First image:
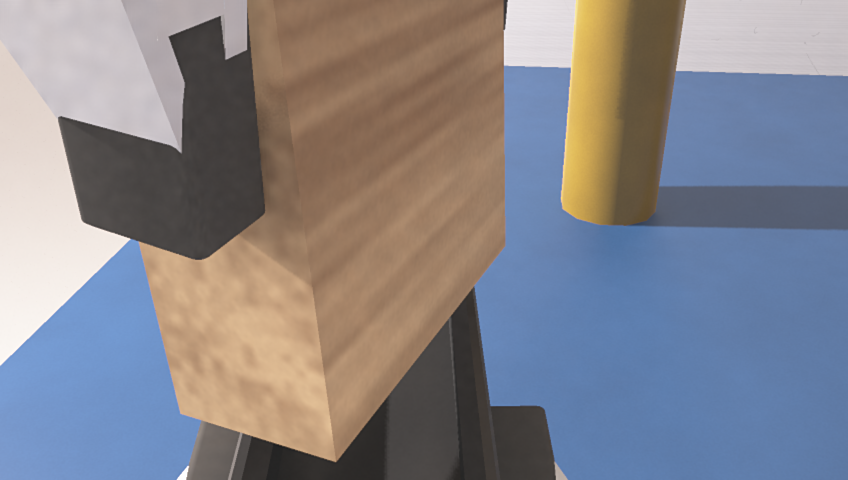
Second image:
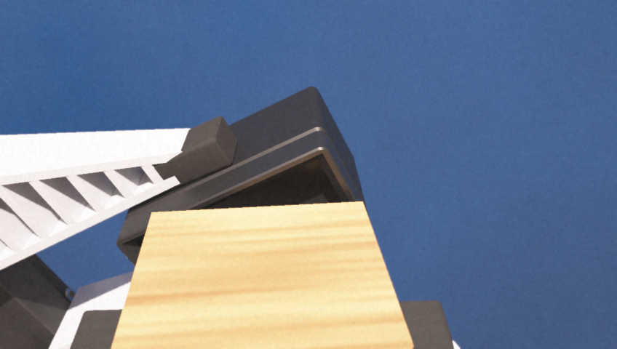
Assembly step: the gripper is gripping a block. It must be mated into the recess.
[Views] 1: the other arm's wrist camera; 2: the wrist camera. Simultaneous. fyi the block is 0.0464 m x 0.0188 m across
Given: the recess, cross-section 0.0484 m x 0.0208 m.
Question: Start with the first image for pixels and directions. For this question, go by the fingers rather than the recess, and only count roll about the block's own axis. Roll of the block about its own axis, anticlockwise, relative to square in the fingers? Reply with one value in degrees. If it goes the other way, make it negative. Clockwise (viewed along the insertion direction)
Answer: 0
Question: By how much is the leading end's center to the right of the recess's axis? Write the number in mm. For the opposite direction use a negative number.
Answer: 0.0
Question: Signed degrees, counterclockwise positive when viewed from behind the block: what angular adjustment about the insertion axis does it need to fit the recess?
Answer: +26
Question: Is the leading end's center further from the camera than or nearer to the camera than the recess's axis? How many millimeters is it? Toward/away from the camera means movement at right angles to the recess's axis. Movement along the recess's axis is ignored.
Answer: Further, 4.4 mm
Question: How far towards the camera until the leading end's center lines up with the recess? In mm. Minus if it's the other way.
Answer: 4.4
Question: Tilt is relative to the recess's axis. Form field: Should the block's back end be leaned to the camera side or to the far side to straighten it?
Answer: The back end should be leaned 4° to the camera side.
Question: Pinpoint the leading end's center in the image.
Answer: (368, 318)
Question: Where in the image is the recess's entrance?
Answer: (370, 368)
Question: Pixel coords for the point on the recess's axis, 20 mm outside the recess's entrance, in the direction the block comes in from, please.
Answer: (364, 223)
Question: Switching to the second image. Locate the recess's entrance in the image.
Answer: (245, 238)
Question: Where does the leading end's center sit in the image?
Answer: (260, 241)
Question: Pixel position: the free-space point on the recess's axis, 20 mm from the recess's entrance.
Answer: (241, 299)
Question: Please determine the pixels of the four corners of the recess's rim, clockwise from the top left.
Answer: (133, 246), (318, 163), (355, 229), (182, 302)
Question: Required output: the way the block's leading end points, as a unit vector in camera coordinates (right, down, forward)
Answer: [-0.09, -0.45, 0.89]
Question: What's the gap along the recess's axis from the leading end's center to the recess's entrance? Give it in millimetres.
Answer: 4.2 mm
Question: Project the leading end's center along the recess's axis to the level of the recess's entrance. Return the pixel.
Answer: (260, 230)
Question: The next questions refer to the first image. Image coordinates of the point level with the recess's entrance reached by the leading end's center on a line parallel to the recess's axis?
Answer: (369, 345)
